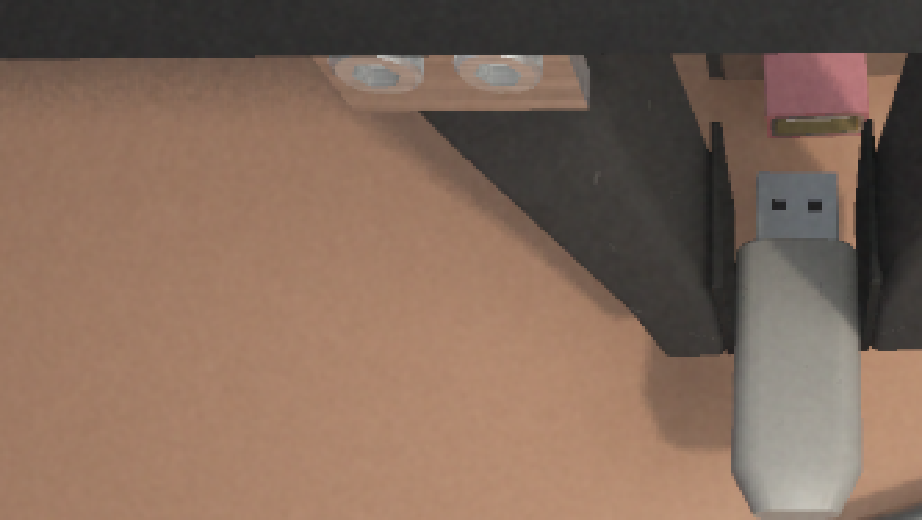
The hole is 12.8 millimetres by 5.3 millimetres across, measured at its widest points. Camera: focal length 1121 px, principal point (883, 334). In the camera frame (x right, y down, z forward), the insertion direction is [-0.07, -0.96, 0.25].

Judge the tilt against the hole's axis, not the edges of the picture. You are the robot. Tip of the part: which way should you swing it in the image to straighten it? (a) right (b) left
b
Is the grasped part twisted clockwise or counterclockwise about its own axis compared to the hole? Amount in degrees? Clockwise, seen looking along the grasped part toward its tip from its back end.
0 degrees
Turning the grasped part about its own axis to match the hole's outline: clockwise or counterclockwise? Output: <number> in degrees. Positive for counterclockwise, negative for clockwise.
0
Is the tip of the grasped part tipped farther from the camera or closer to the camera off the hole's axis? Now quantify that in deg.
7 degrees farther
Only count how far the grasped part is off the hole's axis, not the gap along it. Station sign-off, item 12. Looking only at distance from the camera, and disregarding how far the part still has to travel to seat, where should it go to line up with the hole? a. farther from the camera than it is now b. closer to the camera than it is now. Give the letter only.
a
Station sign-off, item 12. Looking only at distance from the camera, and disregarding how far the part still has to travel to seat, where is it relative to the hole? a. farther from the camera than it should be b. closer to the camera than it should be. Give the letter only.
b
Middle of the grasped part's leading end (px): (797, 179)
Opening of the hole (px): (817, 125)
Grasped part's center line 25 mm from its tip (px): (797, 333)
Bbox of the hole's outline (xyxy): [775, 116, 860, 134]
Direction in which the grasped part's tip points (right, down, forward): [-0.03, -0.92, 0.38]
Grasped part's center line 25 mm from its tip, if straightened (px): (807, 340)
